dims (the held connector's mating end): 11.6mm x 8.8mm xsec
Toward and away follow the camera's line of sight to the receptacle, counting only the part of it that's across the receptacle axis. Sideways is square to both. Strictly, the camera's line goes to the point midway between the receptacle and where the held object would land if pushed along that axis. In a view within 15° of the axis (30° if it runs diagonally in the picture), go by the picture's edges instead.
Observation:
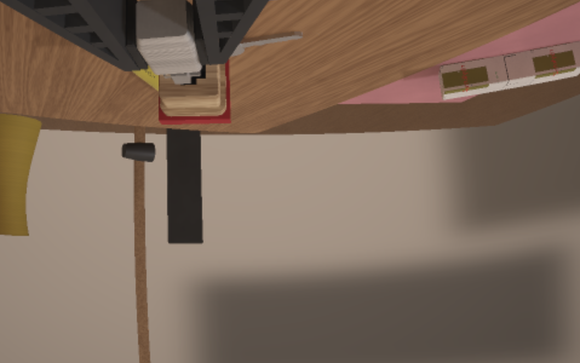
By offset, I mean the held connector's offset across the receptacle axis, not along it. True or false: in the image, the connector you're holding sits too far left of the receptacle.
True

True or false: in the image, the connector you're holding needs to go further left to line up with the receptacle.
False

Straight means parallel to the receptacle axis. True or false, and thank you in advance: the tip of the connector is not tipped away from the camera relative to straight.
False

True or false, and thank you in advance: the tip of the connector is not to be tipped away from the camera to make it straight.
True

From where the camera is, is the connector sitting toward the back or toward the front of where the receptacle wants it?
front
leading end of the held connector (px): [182, 67]
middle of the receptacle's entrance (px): [188, 69]
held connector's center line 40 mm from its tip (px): [164, 24]
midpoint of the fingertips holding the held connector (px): [173, 44]
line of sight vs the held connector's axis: 16°
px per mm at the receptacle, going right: 2.8
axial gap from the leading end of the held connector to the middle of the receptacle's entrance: 0.0143 m
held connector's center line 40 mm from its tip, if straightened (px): [163, 16]
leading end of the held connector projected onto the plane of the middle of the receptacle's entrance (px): [187, 80]
